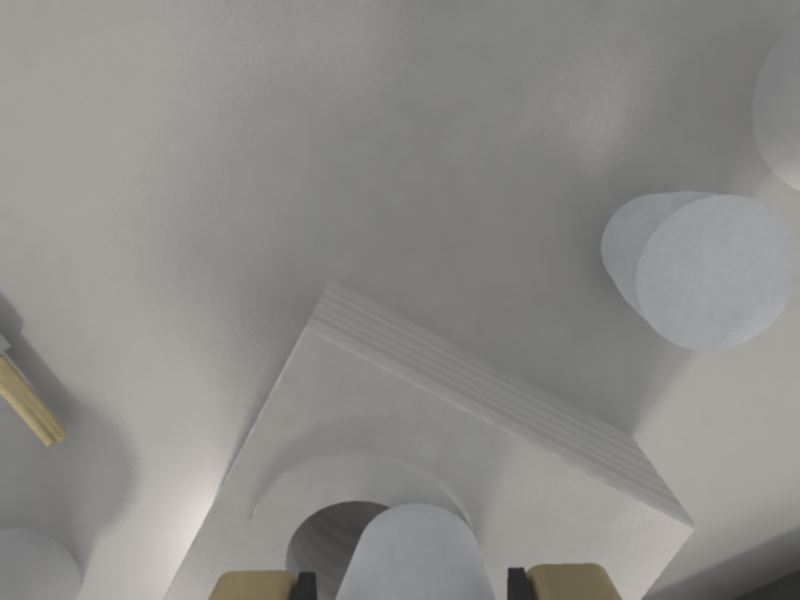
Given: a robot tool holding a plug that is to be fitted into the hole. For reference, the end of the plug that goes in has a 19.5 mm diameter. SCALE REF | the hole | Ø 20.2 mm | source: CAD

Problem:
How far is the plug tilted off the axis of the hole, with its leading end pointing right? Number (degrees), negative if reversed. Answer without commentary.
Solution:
2
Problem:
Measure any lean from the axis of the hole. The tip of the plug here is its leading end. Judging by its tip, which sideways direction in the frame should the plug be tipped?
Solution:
Left
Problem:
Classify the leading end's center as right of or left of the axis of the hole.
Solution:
right
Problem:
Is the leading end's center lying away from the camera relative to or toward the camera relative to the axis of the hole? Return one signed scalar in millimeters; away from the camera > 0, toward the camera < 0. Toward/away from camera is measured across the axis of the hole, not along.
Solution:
-2.2
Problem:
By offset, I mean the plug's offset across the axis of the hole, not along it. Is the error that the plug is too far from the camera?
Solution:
No
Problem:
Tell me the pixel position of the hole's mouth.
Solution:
(359, 566)
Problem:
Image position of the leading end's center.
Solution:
(418, 556)
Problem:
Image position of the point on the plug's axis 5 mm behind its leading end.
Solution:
(417, 582)
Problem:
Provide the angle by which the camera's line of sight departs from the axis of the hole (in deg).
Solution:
38 degrees
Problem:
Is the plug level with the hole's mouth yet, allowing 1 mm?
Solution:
yes
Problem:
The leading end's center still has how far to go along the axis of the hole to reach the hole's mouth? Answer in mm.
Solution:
0.4 mm
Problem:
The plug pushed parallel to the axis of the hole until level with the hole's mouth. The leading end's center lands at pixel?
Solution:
(418, 554)
